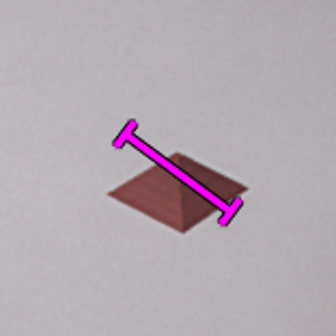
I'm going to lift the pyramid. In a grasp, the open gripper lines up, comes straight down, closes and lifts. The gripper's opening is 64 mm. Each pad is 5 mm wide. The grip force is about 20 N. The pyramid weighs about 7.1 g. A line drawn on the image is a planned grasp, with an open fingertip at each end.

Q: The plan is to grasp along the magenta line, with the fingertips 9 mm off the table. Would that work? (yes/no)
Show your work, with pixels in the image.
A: Open fingertips: (125, 134) and (230, 211)
Way in: clear.
The fingers overlap it by 7 mm from their tips.
They meet a corner or a slope.
That's too steep for friction to hold.
Answer: no
